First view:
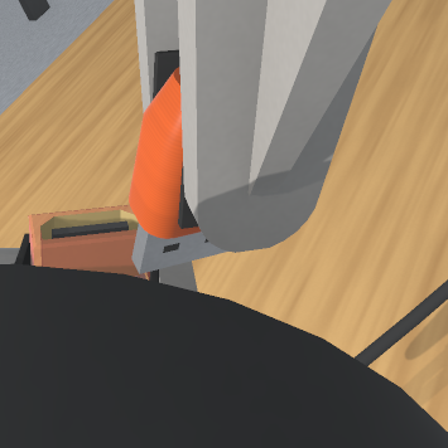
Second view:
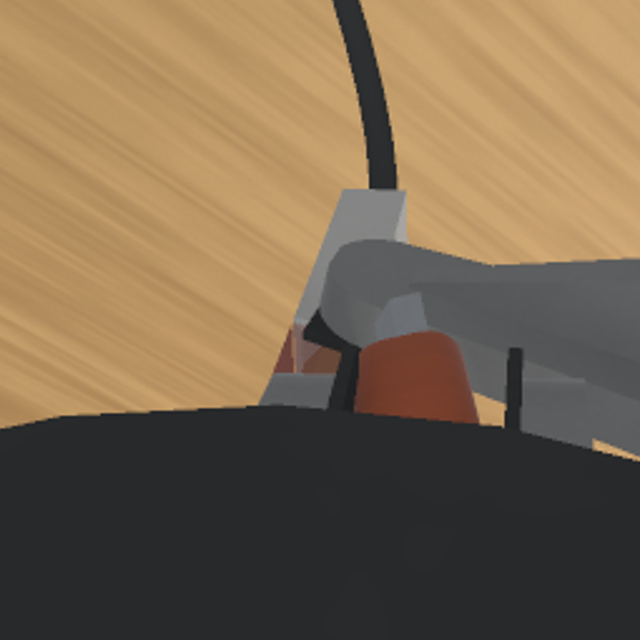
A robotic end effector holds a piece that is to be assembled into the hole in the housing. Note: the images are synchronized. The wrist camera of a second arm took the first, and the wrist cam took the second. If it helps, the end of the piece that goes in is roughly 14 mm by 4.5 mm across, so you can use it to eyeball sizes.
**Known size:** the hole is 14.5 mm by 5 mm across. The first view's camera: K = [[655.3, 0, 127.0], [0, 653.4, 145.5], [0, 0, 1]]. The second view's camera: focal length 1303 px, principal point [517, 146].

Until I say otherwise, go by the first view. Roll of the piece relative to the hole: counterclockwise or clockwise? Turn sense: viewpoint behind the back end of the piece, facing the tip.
Counterclockwise
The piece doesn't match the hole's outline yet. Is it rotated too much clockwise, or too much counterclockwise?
It's rotated too much counterclockwise.
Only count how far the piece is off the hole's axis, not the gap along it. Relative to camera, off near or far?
Near
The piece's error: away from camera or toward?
Toward the camera.
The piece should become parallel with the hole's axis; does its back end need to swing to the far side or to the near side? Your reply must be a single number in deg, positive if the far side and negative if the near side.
9
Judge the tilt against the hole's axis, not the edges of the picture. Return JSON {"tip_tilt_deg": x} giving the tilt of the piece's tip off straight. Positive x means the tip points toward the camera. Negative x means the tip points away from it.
{"tip_tilt_deg": -9}
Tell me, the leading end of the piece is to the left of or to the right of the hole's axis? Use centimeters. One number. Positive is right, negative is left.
1.27
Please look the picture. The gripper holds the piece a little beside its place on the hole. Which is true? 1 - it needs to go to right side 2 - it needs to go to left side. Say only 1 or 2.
2
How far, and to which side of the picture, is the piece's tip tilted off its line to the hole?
5° to the left
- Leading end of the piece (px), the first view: [179, 250]
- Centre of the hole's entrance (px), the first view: [90, 223]
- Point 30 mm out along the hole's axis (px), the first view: [92, 29]
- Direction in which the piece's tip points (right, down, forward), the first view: [-0.12, 0.75, 0.65]
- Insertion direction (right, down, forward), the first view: [-0.04, 0.85, 0.52]
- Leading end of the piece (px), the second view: [410, 366]
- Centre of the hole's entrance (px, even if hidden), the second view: [316, 459]
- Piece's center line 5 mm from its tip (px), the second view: [414, 393]
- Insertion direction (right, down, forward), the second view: [0.03, -0.36, 0.93]
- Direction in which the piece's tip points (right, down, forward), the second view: [-0.16, -0.32, 0.94]
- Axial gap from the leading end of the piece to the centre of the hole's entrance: 0.08 cm
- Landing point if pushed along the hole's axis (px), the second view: [410, 361]
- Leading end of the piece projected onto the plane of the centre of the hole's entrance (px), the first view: [178, 255]
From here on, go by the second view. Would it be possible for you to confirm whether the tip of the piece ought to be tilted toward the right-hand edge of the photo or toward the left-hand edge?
It ought to be tilted toward the right-hand edge.
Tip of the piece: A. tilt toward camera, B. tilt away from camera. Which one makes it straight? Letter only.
A
